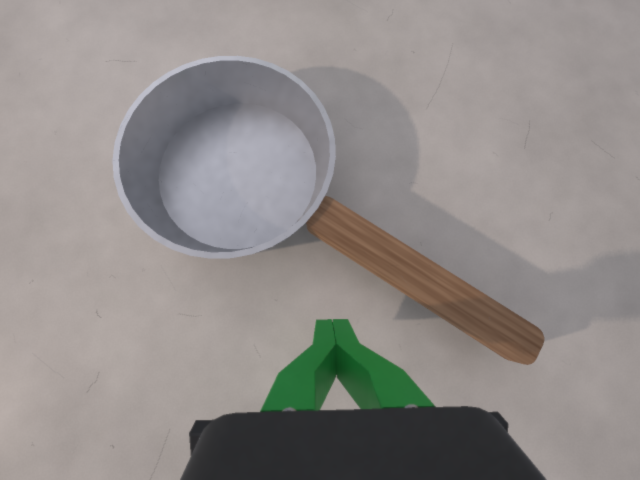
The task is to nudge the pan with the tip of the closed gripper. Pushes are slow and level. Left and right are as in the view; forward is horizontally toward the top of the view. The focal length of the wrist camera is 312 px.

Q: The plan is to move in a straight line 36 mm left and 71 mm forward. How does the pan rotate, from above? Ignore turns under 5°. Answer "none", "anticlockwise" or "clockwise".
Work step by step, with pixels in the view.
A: The push goes from (332, 334) to (268, 206).
In the view, it goes mostly up.
The center of mass is at (252, 177). Projected to the push's height, it's at (246, 165).
The push's line passes through the center of mass.
Pushing up, through the center of mass, slides it with almost no turn.
Answer: none

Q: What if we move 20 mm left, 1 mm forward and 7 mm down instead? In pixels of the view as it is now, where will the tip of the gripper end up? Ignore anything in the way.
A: (295, 331)

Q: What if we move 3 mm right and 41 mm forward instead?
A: (336, 258)
